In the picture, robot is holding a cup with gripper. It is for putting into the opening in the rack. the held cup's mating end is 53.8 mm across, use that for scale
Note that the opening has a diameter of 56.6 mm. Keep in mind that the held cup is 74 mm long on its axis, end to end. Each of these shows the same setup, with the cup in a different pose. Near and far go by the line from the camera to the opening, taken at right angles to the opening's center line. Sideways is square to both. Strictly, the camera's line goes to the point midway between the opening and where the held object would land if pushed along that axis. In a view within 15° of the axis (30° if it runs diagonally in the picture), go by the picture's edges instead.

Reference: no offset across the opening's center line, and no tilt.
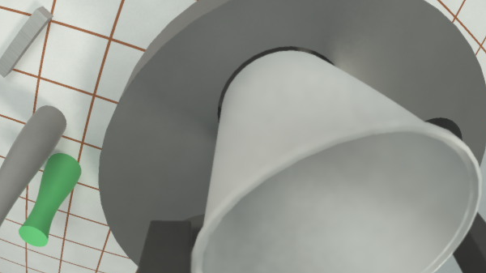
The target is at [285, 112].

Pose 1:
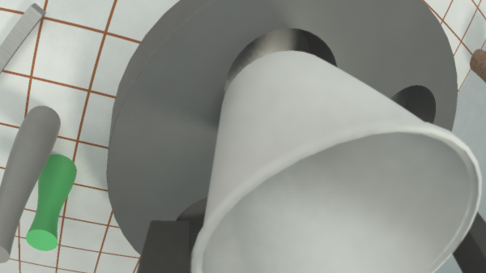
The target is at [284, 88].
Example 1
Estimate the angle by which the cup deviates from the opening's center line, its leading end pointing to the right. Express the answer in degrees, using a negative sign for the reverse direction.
7

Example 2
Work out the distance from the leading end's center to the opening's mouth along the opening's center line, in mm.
15.7 mm

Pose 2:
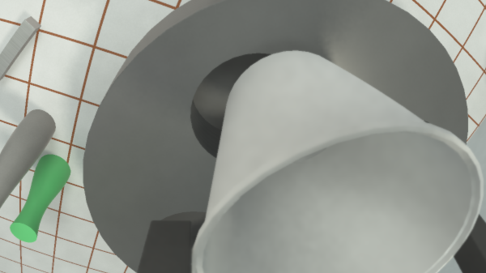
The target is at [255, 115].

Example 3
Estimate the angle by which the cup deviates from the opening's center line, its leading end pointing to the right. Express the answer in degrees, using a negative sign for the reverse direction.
1

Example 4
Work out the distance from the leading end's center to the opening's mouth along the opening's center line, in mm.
7.5 mm

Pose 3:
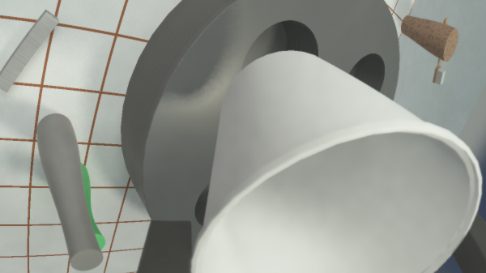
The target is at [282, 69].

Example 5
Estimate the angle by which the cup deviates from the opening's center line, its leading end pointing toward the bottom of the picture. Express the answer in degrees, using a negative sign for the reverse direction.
-13

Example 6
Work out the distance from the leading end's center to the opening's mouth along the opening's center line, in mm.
40.9 mm

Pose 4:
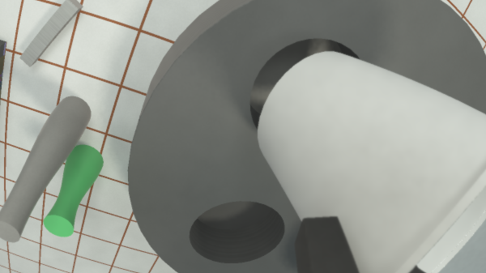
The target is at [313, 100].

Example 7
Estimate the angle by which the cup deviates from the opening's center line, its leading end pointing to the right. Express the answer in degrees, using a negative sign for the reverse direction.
-14

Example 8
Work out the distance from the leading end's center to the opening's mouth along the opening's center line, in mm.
12.2 mm

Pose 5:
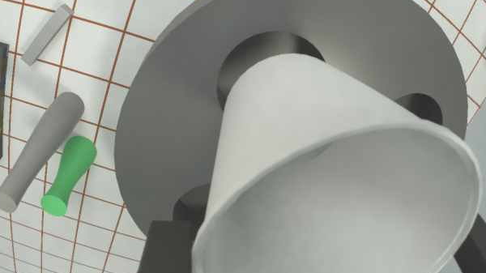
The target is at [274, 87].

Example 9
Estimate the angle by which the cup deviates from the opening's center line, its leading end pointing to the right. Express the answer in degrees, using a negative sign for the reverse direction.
0

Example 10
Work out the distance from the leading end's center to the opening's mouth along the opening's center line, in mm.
27.1 mm

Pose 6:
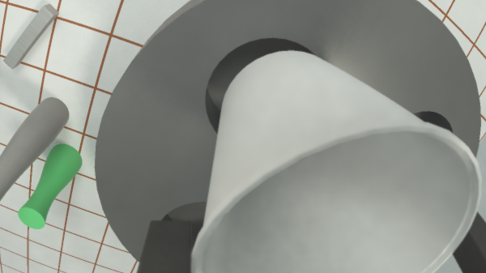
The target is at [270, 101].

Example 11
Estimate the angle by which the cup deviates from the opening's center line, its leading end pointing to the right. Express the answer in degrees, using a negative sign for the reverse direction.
-1

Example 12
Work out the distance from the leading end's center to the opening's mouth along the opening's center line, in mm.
9.7 mm

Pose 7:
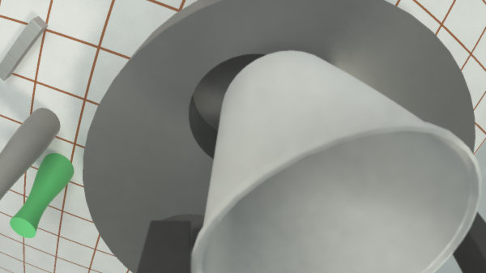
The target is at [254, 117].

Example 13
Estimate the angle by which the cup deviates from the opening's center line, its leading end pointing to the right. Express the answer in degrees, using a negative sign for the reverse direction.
-2

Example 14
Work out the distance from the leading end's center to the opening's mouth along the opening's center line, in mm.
5.6 mm
